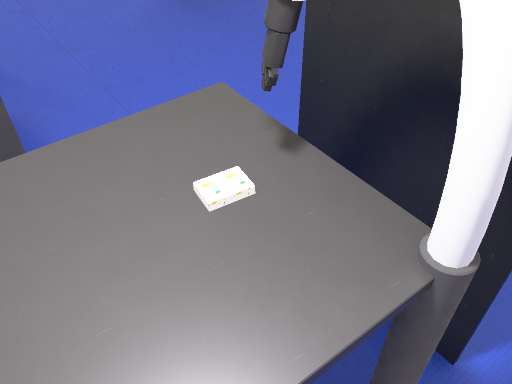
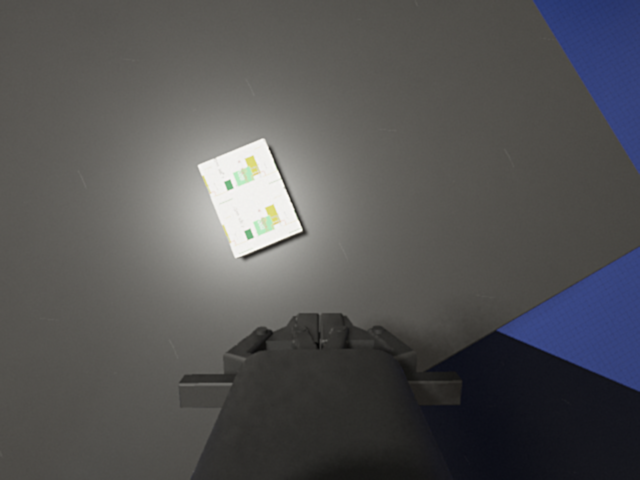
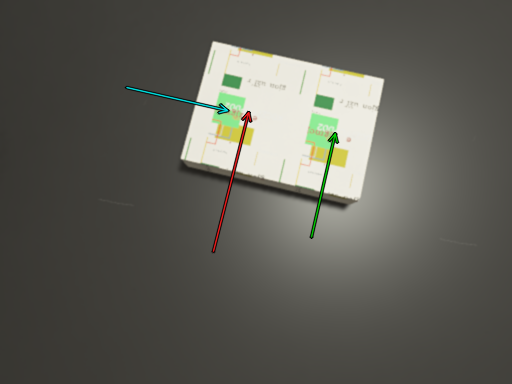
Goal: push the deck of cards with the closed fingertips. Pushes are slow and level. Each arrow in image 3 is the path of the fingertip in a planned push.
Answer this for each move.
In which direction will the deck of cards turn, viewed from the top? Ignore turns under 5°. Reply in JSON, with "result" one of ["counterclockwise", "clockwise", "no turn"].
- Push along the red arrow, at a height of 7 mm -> {"result": "clockwise"}
